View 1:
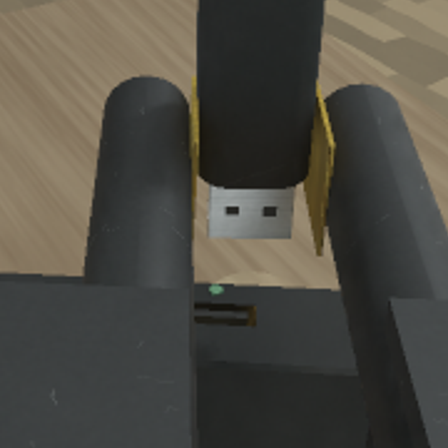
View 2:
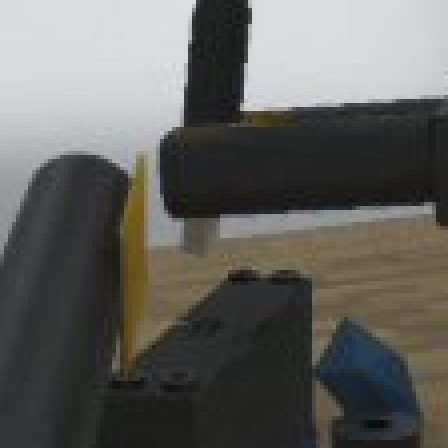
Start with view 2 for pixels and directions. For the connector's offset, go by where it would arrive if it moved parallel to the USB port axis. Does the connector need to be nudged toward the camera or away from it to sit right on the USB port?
Toward it

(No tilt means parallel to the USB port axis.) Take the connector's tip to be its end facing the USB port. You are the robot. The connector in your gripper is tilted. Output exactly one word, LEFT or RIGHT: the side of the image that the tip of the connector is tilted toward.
LEFT

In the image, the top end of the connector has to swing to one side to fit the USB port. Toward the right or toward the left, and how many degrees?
Toward the left, 7°

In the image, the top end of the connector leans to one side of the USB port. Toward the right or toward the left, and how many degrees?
Toward the right, 7°

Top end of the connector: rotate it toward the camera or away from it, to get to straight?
Away

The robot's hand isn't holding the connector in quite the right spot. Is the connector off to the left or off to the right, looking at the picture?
It's off to the left.

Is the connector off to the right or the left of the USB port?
It's off to the left.

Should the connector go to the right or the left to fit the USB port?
It should go to the right.
